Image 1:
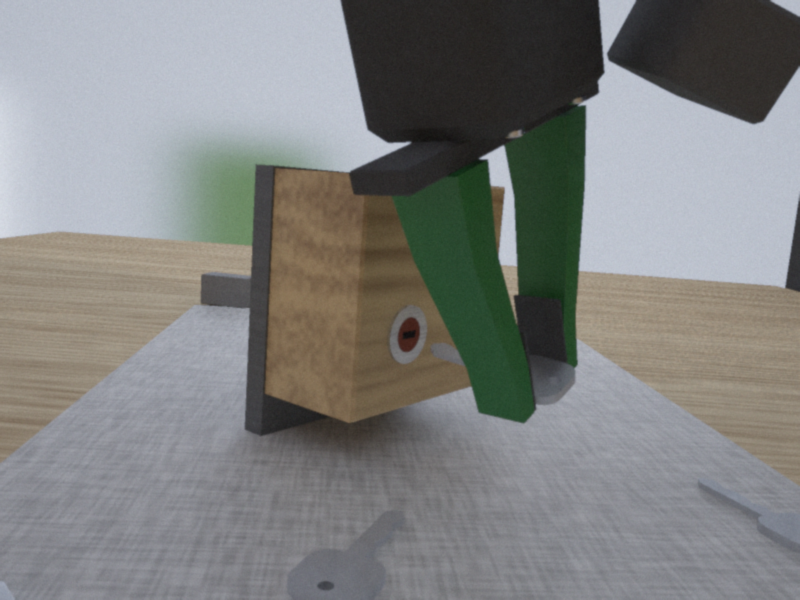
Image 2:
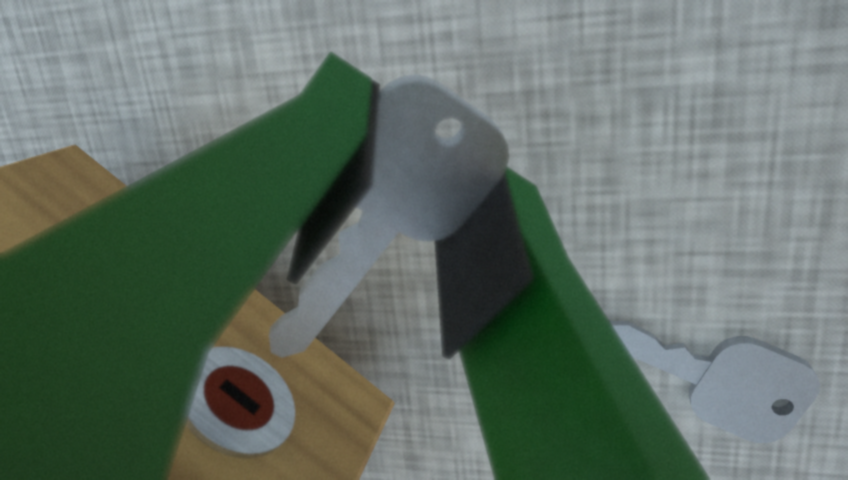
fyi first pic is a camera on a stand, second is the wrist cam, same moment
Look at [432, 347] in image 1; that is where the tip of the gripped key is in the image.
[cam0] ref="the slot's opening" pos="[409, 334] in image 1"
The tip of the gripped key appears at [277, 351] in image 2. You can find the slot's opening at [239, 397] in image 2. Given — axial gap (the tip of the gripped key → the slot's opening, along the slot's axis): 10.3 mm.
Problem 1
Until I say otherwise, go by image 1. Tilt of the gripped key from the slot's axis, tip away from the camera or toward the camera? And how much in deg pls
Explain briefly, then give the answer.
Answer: If it were straight, the gripped key would be seen about 55° from end-on
It's seen about 57° from end-on
Its back end leans 57 - 55 = 2° away from the camera, so its tip points toward the camera
Answer: toward, 2°
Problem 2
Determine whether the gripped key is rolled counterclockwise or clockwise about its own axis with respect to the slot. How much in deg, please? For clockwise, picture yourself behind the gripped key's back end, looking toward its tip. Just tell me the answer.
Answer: counterclockwise, 21°
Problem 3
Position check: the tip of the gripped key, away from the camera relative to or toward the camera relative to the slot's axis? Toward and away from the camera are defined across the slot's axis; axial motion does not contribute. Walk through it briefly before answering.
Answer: Image 1: tip at [432, 347], slot at [409, 334]
Image 2: tip at [277, 351], slot at [239, 397]
Let g be the gap along the axis, d the offset away from image 1's camera, and s the offset downward in image 1
s ≈ 2.4 mm
In image 1 it looks 8.7 mm out along the axis: 0.8 g + 0.6 d = 8.7
In image 2 it looks 0.0 mm across the axis (right is positive): -0.96 d + 0.27 s = 0.0
Solving: g = 10.4 mm, d = 0.7 mm
Answer: away
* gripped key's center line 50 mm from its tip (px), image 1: [566, 387]
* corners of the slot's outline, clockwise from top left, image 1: [402, 332], [415, 329], [415, 337], [402, 339]
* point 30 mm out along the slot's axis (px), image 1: [481, 351]
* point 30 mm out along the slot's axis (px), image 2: [336, 277]
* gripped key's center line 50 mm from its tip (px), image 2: [465, 105]
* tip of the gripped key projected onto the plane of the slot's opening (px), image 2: [246, 388]
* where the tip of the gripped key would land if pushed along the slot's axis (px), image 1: [408, 341]
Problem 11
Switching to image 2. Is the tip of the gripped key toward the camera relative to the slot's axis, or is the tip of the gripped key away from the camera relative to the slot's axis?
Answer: away
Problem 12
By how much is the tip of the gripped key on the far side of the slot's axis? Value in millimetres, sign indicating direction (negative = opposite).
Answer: 2.5
